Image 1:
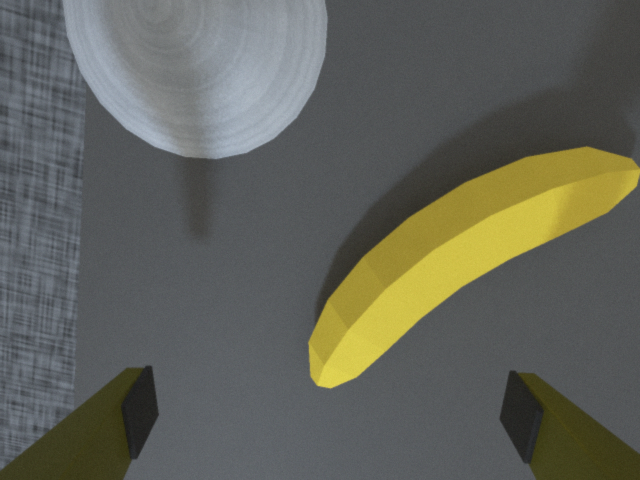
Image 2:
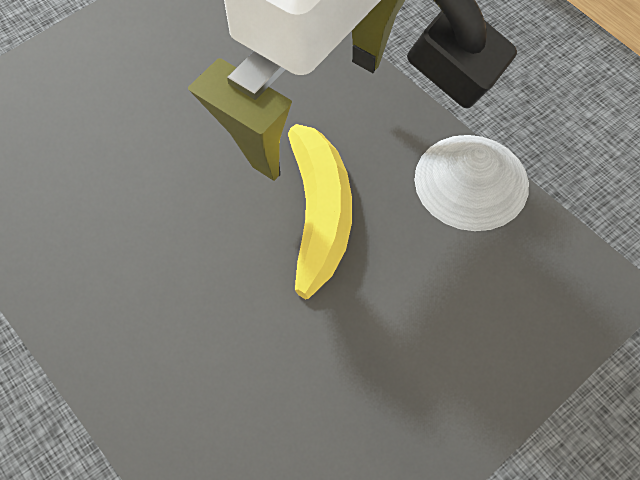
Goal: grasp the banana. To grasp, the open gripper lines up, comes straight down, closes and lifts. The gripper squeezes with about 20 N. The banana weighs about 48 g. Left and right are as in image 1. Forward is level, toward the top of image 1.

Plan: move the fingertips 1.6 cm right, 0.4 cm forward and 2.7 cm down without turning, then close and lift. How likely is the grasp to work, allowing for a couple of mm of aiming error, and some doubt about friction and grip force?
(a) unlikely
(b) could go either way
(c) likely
b

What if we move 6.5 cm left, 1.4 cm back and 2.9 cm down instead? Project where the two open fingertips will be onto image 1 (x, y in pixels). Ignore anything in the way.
(7, 366) and (280, 369)
